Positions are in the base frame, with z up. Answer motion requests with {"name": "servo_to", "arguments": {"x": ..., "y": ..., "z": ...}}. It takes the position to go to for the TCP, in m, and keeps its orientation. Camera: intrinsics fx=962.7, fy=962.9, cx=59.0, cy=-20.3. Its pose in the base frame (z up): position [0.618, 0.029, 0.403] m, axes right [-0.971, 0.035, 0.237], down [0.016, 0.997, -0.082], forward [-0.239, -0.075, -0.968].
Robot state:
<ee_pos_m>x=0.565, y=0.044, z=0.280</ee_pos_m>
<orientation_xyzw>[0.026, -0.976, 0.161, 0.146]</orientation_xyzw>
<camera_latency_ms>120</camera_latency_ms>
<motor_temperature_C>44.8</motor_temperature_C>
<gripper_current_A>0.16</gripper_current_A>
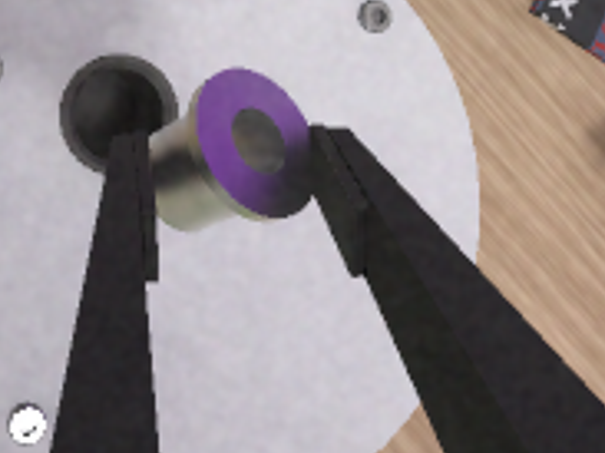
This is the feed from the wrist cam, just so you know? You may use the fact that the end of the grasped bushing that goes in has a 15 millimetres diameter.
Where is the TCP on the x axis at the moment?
0.565
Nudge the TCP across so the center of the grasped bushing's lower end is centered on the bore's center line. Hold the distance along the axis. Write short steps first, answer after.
Now at x=0.565, y=0.044, z=0.280
Move by x=-0.002, y=-0.007, z=0.000
x: 0.565 - 0.002 = 0.563
y: 0.044 - 0.007 = 0.037
z: 0.280 + 0.000 = 0.280
Answer: {"name": "servo_to", "arguments": {"x": 0.563, "y": 0.037, "z": 0.280}}
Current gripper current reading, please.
0.16 A
